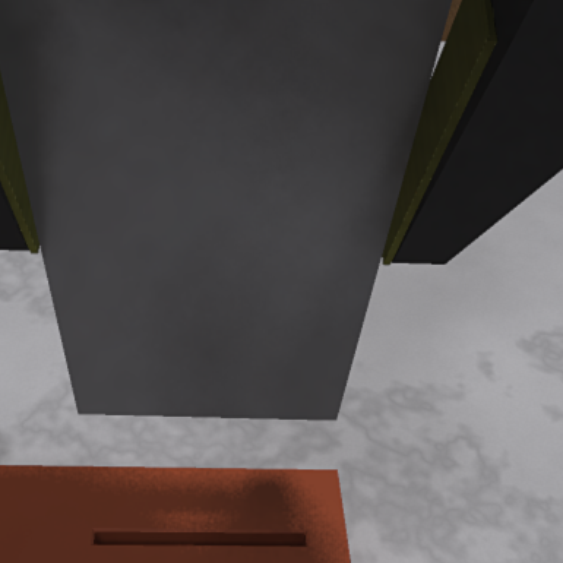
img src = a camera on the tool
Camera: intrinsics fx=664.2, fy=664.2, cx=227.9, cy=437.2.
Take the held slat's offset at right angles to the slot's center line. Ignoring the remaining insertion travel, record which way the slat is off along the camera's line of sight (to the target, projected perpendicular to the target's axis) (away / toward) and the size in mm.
Away, 4.9 mm
